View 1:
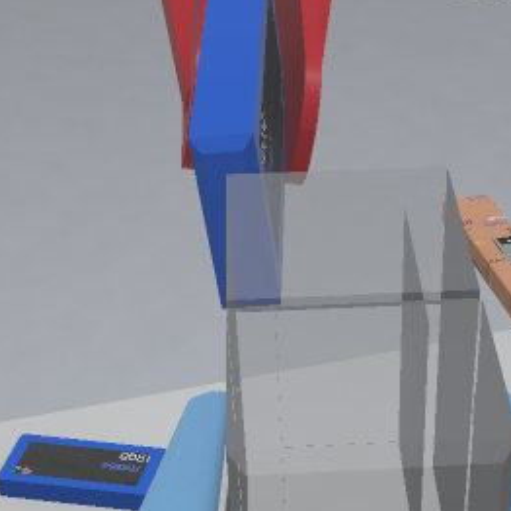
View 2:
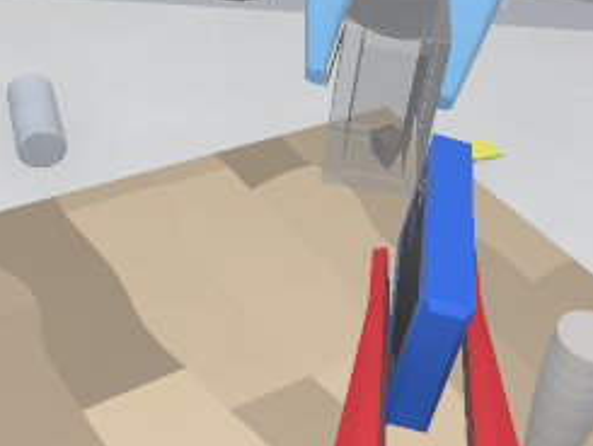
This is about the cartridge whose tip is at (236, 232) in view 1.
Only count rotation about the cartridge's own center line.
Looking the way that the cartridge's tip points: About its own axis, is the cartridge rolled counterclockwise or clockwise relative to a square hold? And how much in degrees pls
17° clockwise
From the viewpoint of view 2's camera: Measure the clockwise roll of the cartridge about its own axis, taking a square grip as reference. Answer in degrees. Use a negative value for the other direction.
17
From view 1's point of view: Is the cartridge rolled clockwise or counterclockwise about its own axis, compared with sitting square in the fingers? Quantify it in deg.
17° counterclockwise
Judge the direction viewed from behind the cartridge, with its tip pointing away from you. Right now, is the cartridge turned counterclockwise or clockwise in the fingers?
clockwise
